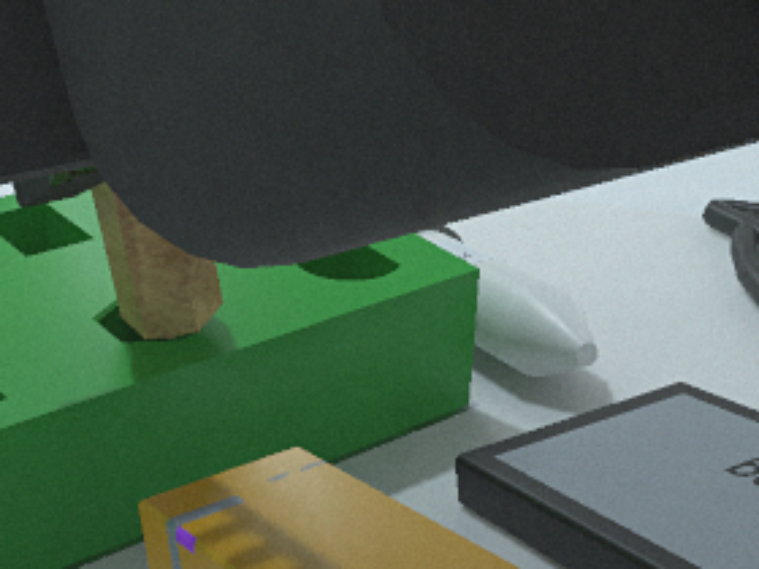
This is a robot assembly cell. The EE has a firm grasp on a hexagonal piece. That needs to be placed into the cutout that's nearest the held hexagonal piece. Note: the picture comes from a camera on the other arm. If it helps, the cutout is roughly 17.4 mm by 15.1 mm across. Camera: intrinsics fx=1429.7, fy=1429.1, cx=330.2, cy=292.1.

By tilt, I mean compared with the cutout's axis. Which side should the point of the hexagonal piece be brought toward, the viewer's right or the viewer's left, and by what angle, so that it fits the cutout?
The viewer's left, 8.5°
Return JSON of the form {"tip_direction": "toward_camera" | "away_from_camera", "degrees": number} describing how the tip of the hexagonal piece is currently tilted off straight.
{"tip_direction": "away_from_camera", "degrees": 6.0}
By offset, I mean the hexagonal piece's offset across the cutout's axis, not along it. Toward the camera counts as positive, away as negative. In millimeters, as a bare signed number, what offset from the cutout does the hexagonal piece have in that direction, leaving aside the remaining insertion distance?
1.9
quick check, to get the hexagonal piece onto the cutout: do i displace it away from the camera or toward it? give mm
away from the camera, 1.9 mm
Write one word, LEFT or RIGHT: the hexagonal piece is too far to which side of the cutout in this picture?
RIGHT
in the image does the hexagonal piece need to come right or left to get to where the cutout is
left
